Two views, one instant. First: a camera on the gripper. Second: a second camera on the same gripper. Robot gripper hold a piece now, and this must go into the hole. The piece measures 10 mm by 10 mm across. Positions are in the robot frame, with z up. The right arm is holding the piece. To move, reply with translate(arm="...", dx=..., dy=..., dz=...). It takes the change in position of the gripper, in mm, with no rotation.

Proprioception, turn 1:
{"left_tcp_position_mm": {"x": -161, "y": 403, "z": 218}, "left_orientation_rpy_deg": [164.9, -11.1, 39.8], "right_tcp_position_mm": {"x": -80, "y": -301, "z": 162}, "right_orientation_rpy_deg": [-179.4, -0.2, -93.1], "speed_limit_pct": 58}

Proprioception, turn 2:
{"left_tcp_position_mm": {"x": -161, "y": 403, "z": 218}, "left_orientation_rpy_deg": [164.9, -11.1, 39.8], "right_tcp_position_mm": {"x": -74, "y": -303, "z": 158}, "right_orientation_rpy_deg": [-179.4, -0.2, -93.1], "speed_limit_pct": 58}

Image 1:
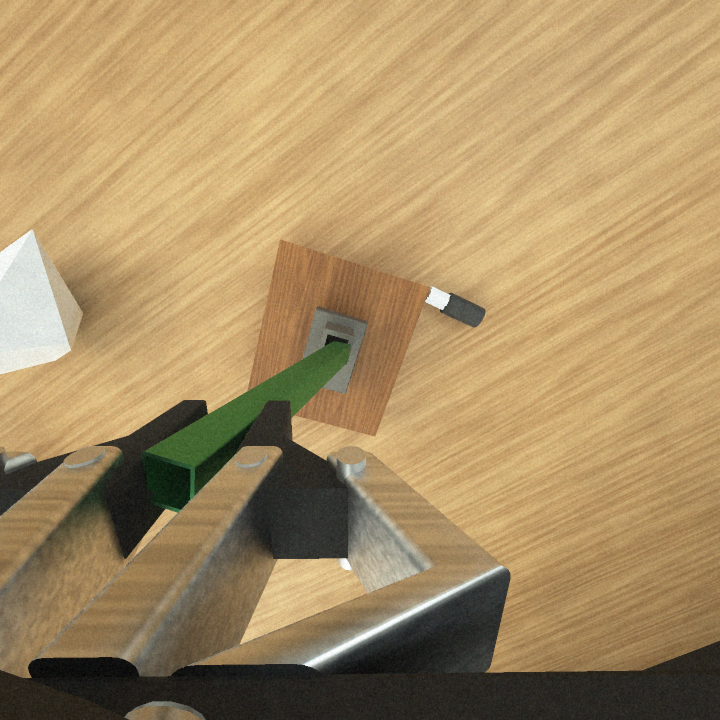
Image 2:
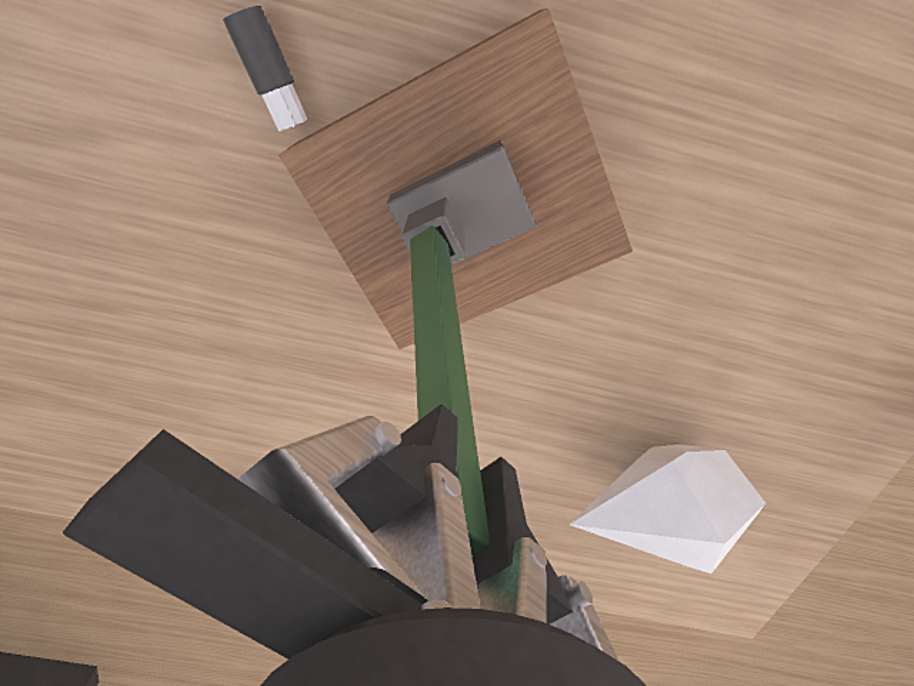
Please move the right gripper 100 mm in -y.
translate(arm="right", dx=0, dy=-100, dz=0)
